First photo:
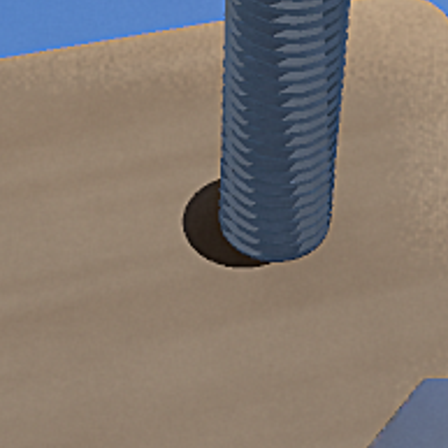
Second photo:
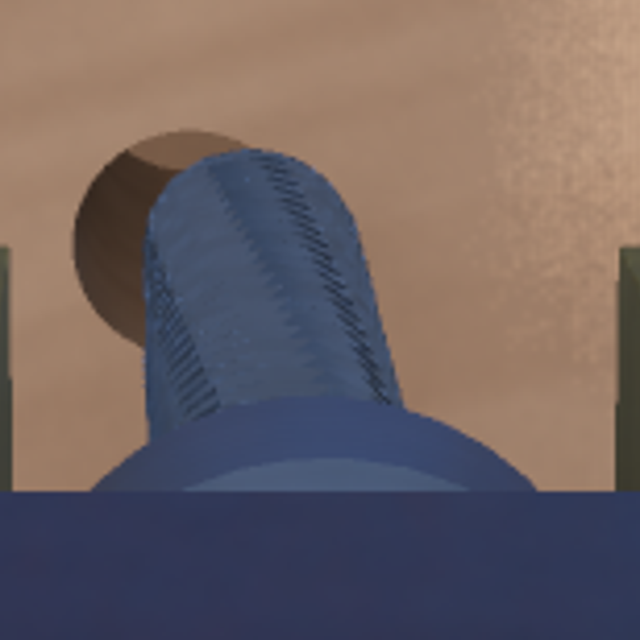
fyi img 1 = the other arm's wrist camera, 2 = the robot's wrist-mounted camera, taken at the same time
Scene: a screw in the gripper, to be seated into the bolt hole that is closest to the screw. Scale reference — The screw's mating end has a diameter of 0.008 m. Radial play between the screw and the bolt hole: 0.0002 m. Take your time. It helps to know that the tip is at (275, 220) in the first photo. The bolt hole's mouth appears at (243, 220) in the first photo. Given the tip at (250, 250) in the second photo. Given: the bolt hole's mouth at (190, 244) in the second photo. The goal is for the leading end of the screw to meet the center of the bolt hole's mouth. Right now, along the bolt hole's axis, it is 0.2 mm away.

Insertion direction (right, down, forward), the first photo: [-0.11, 0.70, 0.71]
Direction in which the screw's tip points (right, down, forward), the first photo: [-0.13, 0.69, 0.71]
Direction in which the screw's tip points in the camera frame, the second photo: [-0.02, -0.14, 0.99]
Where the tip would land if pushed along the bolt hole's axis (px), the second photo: (250, 248)
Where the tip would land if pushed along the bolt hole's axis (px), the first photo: (275, 222)
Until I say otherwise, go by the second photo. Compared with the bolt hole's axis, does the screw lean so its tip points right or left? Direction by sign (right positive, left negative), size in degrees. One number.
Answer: -1
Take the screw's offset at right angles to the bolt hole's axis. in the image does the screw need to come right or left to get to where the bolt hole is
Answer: left
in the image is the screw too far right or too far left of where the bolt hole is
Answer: too far right
